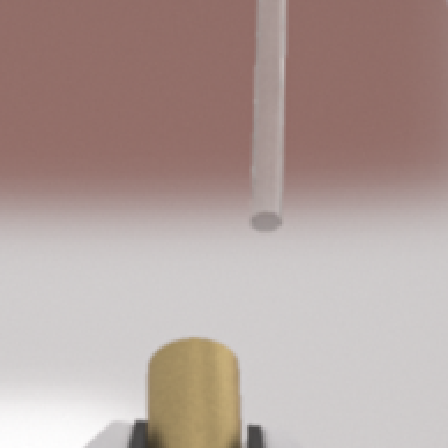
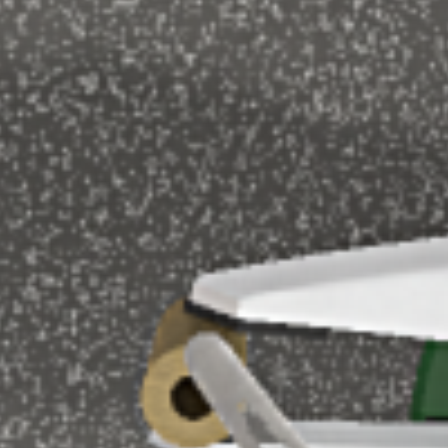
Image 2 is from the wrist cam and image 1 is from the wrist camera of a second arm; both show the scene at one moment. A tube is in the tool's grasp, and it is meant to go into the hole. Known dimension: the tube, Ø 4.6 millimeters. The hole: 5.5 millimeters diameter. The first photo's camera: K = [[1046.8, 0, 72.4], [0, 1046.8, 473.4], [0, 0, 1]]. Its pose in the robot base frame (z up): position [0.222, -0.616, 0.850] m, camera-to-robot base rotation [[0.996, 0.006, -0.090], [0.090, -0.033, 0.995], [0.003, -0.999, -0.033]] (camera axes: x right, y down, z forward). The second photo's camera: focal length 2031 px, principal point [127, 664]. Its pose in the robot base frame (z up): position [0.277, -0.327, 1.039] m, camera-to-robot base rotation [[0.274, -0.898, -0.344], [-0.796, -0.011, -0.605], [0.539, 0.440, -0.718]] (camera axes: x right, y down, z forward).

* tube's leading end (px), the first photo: [266, 222]
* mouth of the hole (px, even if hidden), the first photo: [193, 369]
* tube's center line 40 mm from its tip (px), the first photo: [270, 36]
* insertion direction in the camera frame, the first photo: [-0.06, 0.81, -0.58]
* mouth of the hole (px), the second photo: [193, 397]
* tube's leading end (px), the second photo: [206, 355]
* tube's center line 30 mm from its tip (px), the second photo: [251, 419]
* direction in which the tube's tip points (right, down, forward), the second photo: [-0.09, -0.33, 0.94]
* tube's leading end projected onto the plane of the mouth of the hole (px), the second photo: [213, 303]
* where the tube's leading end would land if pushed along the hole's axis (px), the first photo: [277, 373]
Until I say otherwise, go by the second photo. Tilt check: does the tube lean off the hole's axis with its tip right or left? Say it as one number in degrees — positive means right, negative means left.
-9
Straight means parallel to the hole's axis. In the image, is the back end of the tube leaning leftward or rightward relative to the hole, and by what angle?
Rightward, 9°
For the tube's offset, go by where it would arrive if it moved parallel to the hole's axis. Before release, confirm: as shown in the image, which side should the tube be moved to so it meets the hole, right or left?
Left
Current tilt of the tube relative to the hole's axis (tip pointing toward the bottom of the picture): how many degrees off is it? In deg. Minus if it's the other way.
1
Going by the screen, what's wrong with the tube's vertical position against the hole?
It's high
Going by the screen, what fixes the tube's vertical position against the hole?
Bring it lower
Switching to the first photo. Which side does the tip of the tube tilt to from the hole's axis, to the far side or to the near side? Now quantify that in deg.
far side, 8 degrees
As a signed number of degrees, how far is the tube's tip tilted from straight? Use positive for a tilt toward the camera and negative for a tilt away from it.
-8°
